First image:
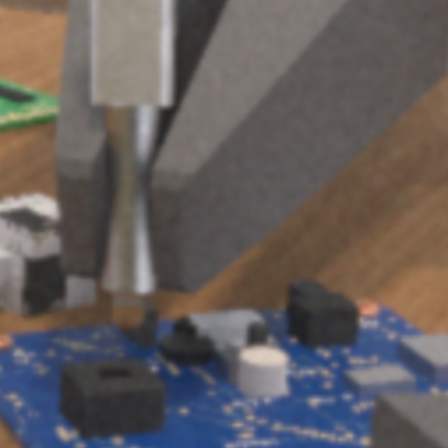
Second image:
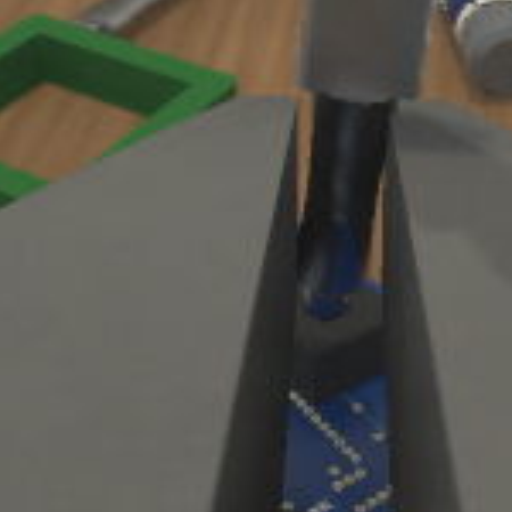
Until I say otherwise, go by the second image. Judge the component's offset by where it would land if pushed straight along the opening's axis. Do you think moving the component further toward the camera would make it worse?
Yes
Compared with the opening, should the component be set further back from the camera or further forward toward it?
Further back
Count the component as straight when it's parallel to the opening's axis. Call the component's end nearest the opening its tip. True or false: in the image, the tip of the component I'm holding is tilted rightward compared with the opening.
False
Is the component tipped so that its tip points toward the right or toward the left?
Its tip points toward the left.
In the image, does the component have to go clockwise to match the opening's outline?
No.
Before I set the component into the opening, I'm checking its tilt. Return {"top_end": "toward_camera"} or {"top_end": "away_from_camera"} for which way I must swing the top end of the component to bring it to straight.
{"top_end": "away_from_camera"}
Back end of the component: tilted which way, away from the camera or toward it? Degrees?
Toward the camera, 9°
